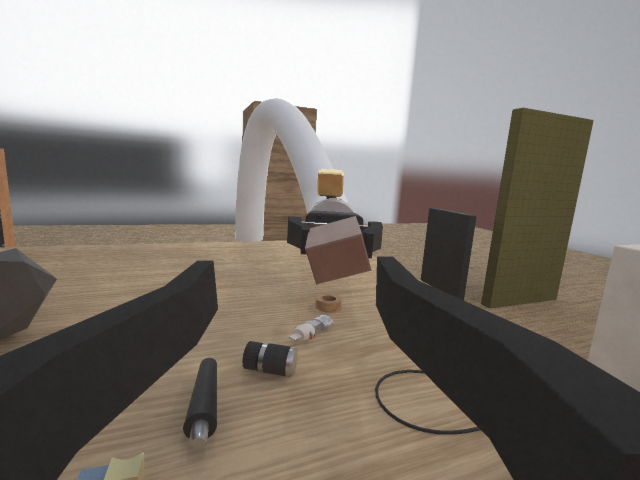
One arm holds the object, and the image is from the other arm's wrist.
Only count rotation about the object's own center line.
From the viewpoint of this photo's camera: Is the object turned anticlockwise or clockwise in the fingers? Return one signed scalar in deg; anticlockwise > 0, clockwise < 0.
+19
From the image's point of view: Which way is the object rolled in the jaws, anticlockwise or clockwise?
anticlockwise
